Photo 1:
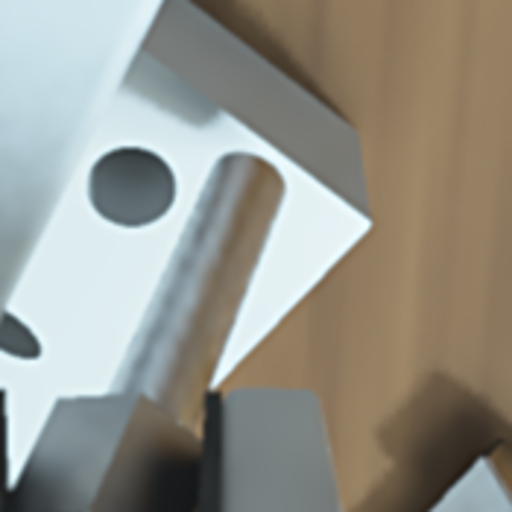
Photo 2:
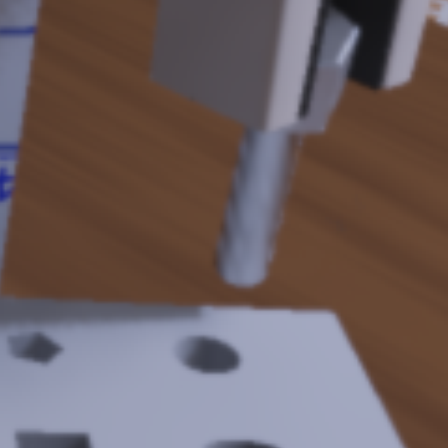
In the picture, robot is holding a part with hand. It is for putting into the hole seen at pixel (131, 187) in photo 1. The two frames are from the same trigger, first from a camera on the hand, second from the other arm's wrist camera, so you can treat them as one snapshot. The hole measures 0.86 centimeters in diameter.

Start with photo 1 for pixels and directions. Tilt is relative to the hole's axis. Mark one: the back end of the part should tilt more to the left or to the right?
right

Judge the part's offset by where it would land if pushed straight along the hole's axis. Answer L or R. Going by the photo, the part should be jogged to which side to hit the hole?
L

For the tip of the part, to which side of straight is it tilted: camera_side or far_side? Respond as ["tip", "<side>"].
["tip", "camera_side"]

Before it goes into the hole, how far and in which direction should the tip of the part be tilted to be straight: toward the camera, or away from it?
14° away from the camera

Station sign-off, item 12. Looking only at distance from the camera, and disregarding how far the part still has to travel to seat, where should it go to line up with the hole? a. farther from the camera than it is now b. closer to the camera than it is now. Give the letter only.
a

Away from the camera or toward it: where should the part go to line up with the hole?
Away from it

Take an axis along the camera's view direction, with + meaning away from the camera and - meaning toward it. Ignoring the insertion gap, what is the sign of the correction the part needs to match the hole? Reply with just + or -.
+
